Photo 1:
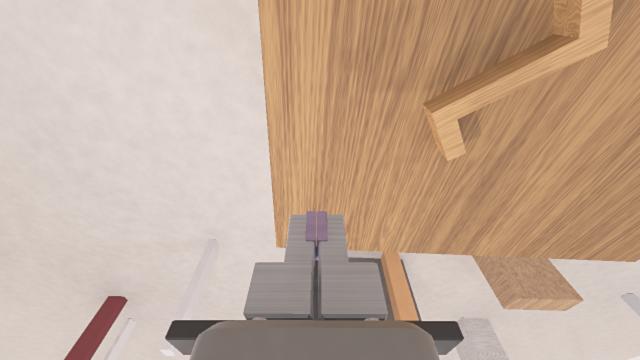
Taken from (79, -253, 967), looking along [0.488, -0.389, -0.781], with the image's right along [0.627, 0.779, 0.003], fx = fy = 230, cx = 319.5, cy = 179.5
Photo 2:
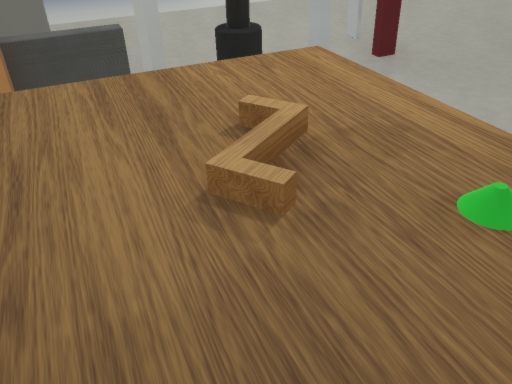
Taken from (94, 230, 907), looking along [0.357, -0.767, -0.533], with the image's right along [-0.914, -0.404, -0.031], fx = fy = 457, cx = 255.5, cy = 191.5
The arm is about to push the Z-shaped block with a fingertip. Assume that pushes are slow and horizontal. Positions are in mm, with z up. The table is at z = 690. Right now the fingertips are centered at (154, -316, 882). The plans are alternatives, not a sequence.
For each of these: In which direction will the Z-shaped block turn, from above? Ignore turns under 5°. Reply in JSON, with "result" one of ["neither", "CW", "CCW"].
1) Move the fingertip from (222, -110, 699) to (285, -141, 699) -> {"result": "CW"}
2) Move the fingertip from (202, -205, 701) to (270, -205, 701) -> {"result": "CCW"}
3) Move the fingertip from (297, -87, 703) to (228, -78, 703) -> {"result": "CCW"}
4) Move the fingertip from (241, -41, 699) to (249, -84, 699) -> {"result": "neither"}
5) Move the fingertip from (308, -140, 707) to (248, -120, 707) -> {"result": "CCW"}
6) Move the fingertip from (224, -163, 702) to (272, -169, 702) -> {"result": "CCW"}
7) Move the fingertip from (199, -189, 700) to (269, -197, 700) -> {"result": "CCW"}
